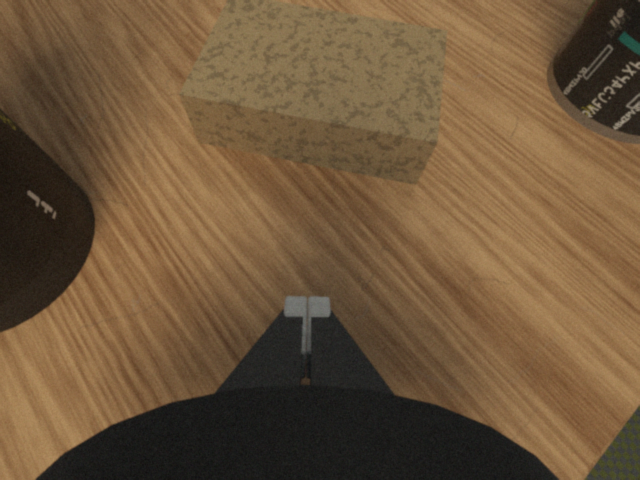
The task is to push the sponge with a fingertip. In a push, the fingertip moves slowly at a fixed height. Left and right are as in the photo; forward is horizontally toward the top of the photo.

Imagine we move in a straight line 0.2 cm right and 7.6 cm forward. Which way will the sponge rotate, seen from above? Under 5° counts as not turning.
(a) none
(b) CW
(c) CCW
a
